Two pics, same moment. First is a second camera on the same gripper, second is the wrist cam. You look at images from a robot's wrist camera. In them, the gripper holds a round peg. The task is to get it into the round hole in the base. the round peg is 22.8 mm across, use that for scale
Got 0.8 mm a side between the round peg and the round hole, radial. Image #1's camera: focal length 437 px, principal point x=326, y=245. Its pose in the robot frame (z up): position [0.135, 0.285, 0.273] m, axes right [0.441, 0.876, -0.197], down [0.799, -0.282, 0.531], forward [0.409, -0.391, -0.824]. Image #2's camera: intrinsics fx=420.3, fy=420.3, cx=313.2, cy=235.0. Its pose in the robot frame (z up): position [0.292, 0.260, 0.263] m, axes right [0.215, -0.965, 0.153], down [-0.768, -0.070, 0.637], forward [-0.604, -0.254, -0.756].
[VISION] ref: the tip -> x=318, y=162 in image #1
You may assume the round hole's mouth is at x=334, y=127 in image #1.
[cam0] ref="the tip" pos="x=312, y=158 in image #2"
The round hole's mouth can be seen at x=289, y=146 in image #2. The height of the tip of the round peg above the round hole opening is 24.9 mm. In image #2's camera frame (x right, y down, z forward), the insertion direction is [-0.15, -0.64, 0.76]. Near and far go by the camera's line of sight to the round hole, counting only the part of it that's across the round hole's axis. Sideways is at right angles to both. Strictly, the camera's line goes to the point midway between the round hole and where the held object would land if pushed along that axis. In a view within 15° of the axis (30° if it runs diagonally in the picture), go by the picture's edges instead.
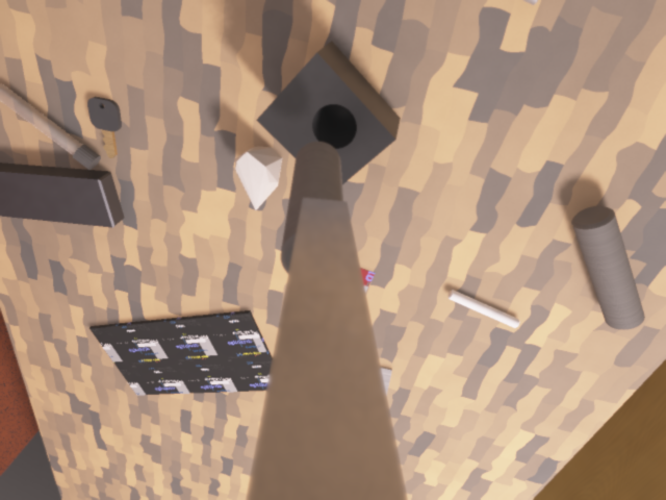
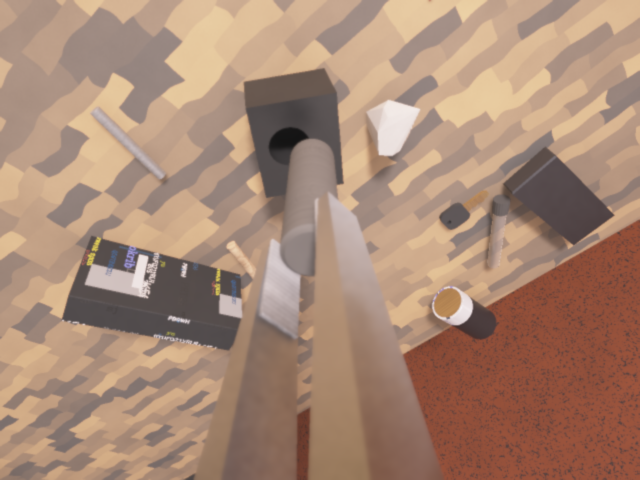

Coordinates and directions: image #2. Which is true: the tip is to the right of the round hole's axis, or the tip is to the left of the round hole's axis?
Right
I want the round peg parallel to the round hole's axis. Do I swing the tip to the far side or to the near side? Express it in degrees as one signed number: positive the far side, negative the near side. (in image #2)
-9
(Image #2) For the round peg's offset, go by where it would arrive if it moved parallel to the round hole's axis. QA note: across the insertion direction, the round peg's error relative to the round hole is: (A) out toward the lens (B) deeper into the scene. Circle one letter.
A
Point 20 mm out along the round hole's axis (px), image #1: x=327, y=139
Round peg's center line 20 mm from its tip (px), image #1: x=317, y=178
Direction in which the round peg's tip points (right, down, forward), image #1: [0.00, -0.54, 0.84]
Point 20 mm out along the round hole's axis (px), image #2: x=293, y=164
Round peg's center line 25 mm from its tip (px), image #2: x=312, y=179
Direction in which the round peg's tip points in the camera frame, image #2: [0.00, -0.54, 0.84]
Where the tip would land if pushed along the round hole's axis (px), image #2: x=305, y=136
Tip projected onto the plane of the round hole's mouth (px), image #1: x=327, y=145
